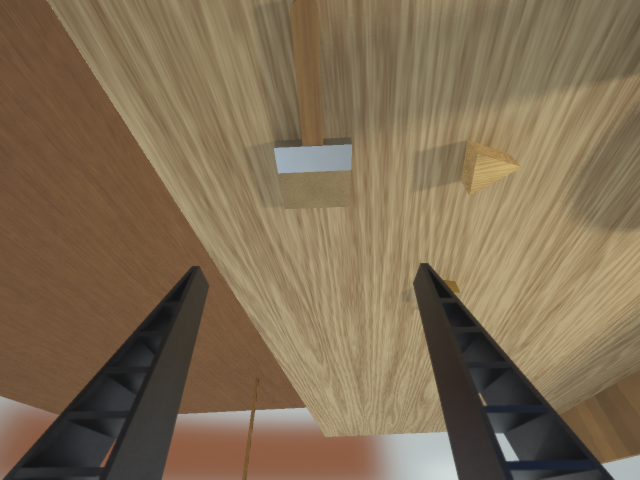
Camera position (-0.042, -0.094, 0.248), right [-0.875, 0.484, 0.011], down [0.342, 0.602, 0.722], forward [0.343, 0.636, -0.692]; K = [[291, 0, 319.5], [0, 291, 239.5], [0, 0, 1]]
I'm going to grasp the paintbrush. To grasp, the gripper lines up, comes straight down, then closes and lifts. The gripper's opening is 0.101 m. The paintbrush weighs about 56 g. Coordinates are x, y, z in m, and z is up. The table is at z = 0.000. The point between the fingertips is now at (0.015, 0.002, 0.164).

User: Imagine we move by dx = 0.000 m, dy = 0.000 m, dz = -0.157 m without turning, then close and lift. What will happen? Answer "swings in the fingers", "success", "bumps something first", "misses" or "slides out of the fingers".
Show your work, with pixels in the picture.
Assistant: Open fingertips: (253, 127) and (371, 125)
Their height above the table: 0.007 m
Way in: clear.
The fingers overlap it by 0.005 m from their tips.
Width at the pads: 0.017 m
Once gripped, the pads press on it head-on.
Weight: about 56 g
Center of mass: (313, 150), 0.023 m horizontally from the middle of where it's gripped
The pads can hold that.
Answer: success
